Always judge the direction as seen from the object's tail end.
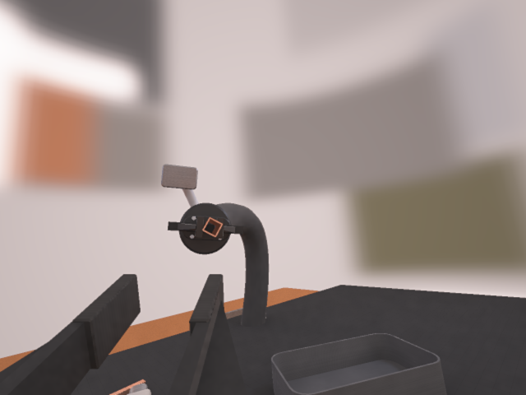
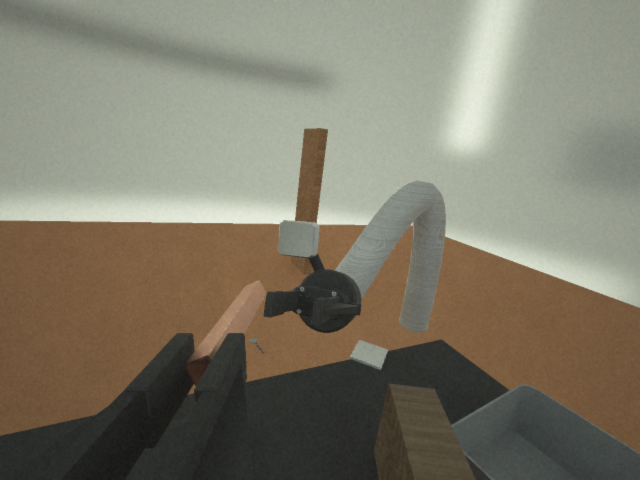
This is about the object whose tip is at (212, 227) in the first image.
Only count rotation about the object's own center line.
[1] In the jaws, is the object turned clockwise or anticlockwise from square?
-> Anticlockwise

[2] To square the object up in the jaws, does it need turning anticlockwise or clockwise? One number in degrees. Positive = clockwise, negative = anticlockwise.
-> 24
